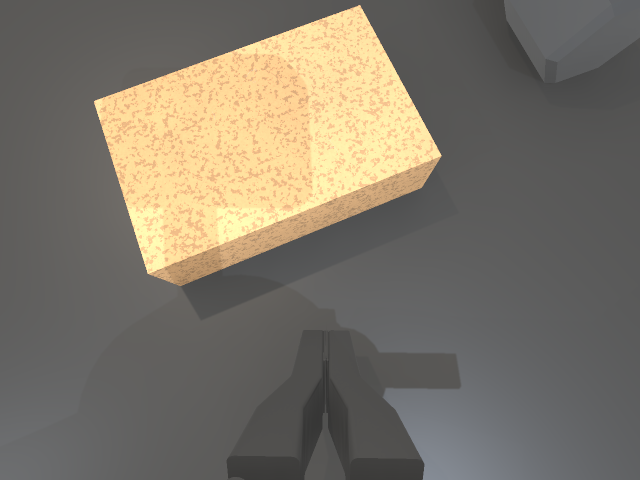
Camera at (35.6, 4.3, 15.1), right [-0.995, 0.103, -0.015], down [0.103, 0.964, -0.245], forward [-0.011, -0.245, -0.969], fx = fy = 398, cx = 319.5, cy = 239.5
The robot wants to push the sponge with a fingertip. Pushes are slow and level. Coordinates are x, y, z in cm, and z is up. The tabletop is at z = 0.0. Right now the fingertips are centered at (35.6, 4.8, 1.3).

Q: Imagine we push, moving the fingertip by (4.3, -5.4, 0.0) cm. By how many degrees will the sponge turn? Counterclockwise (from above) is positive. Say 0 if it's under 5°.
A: -24
